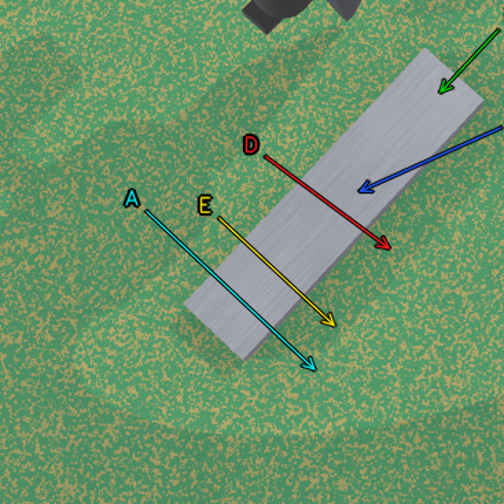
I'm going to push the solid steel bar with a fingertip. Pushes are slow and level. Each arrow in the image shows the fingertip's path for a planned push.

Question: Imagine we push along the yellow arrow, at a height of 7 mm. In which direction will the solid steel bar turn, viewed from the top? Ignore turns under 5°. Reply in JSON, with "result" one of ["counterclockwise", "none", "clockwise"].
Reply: {"result": "counterclockwise"}
